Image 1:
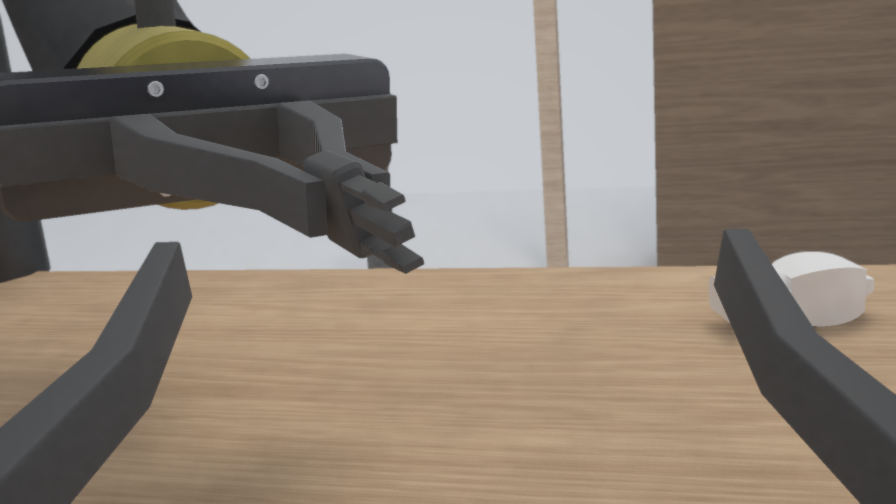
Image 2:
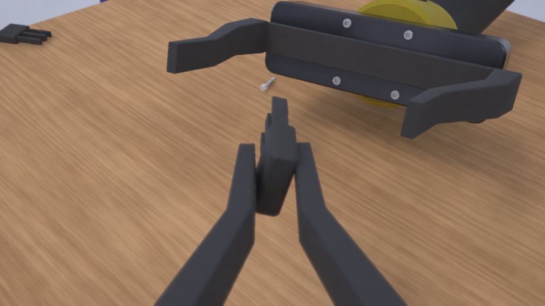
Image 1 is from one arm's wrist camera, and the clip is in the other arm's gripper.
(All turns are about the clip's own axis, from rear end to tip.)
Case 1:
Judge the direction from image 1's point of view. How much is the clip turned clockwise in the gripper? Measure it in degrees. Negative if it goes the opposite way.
-16.4
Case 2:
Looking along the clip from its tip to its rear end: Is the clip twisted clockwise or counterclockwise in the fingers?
counterclockwise
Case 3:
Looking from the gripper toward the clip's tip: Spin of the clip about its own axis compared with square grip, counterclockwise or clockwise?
clockwise
